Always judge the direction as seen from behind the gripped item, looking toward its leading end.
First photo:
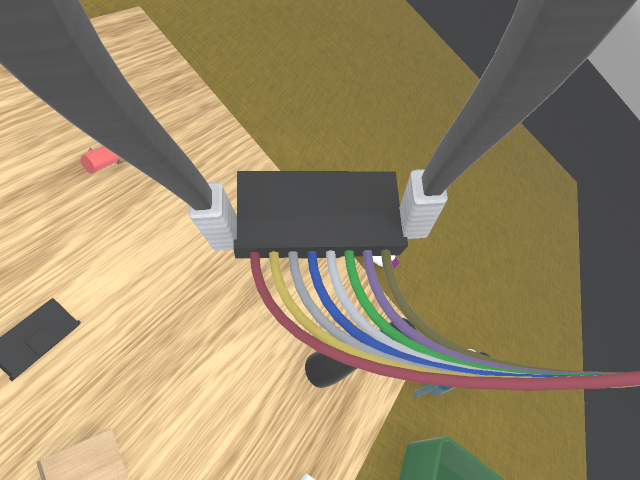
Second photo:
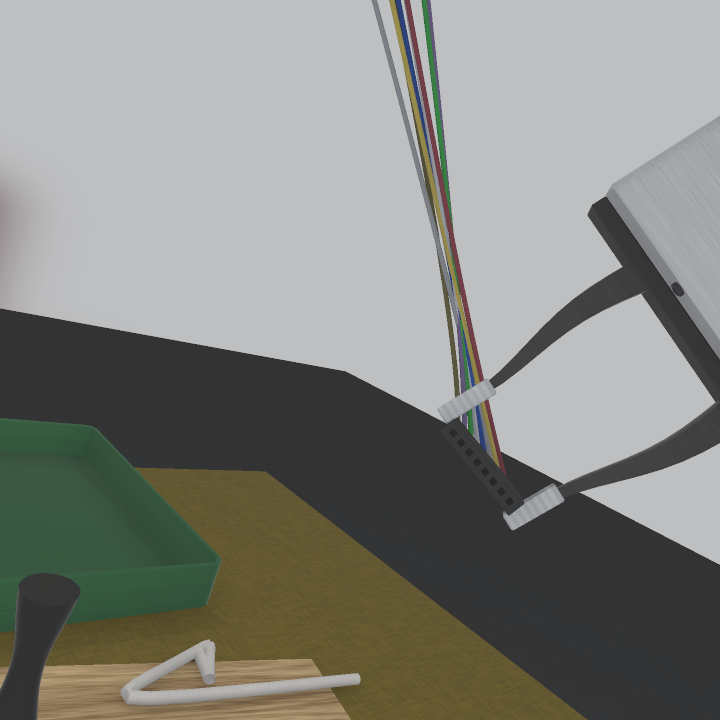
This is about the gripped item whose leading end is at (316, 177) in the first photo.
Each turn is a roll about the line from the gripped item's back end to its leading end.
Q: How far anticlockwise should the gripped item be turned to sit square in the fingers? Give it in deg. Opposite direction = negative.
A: 8
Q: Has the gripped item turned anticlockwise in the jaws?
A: No
